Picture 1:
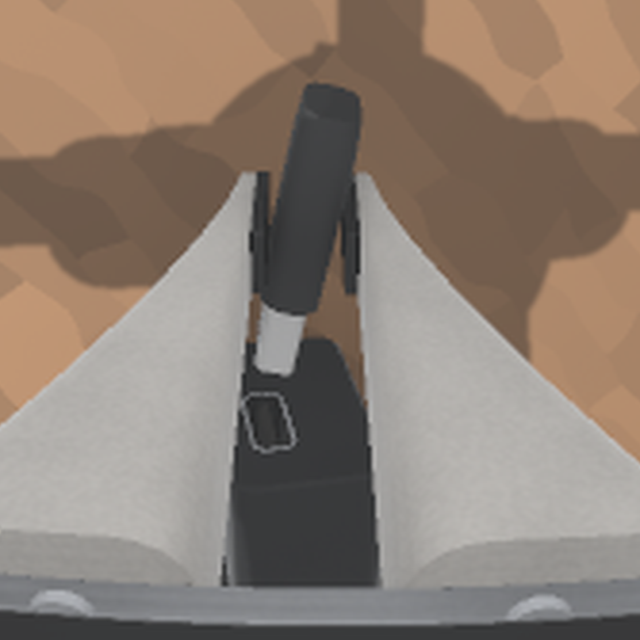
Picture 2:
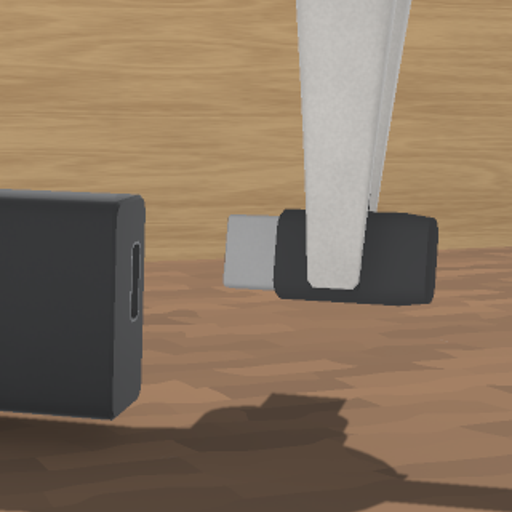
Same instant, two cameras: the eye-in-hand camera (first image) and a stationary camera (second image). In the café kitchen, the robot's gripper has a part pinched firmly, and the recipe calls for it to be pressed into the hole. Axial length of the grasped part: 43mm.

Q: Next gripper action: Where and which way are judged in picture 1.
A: Swing the part's tail end 12° left, pivoting on its leading end. Roll it 12° counterclockwise, as seen from its tail end. Move the part 1.2 mm left and 7.5 mm away from the camera. Then guide it straight in.
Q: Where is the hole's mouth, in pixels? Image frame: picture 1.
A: (268, 420)
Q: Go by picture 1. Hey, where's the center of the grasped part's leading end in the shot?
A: (274, 348)
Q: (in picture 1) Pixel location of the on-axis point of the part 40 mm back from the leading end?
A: (329, 117)
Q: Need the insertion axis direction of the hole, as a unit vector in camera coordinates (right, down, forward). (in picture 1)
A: [-0.01, 0.91, 0.42]
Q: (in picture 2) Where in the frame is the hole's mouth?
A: (135, 281)
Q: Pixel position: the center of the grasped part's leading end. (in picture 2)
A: (230, 251)
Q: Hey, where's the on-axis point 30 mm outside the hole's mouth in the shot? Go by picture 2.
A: (274, 289)
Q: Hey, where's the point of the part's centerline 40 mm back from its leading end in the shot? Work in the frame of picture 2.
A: (418, 260)
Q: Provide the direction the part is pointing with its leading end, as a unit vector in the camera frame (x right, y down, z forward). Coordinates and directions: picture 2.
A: [-0.89, -0.04, 0.46]
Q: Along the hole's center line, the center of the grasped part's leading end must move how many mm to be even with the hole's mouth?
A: 20.4 mm
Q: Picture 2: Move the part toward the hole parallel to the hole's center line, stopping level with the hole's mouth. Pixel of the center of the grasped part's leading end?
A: (136, 246)
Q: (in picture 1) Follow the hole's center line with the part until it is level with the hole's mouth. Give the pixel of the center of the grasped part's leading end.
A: (275, 446)
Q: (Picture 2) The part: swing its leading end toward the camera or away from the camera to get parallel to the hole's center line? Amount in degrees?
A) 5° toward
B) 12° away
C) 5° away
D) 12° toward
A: D
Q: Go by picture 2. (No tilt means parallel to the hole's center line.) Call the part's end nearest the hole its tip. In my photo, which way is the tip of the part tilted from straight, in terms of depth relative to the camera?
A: Away from the camera
